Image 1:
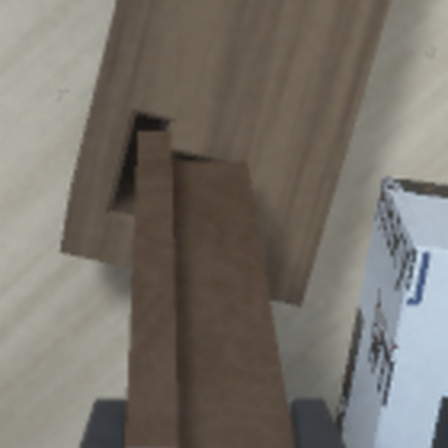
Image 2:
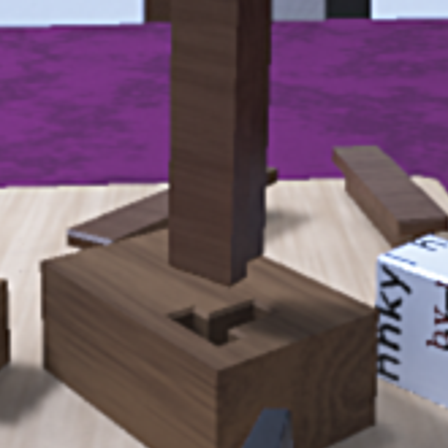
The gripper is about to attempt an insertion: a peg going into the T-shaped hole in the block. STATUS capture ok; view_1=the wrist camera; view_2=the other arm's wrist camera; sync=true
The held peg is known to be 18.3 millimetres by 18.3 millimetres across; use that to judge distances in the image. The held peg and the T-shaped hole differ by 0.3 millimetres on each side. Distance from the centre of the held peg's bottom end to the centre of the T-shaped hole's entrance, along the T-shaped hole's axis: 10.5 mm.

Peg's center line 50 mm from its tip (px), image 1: (201, 333)
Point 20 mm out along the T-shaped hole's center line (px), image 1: (177, 222)
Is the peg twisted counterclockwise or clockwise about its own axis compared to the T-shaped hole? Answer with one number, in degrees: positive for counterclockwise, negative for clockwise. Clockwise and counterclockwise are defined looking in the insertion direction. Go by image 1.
14
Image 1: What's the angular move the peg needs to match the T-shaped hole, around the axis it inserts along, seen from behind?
14 degrees clockwise
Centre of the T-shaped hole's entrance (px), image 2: (229, 317)
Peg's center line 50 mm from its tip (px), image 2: (231, 53)
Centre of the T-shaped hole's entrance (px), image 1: (175, 176)
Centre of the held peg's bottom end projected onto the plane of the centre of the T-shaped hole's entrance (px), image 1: (190, 156)
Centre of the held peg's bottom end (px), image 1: (192, 179)
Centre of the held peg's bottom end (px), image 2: (226, 266)
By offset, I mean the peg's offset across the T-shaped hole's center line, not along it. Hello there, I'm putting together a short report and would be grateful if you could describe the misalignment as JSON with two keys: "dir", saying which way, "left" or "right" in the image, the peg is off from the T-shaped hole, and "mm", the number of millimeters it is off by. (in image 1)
{"dir": "right", "mm": 3.0}
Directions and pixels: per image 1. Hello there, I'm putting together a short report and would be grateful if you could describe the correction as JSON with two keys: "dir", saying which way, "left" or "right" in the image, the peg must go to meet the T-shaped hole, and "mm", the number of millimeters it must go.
{"dir": "left", "mm": 3.0}
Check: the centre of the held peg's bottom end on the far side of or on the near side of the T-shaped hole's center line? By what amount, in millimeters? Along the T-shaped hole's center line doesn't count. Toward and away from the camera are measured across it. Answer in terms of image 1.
Near side, 3.5 mm
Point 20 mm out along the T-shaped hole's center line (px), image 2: (230, 233)
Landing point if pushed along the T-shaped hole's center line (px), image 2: (225, 309)
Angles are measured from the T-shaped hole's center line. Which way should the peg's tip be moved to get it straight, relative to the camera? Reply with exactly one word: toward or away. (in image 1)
away
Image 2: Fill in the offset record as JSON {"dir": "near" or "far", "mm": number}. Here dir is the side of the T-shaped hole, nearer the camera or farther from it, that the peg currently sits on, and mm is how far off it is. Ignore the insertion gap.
{"dir": "far", "mm": 4.5}
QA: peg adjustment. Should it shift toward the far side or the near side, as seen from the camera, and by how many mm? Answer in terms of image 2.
Near side, 4.5 mm
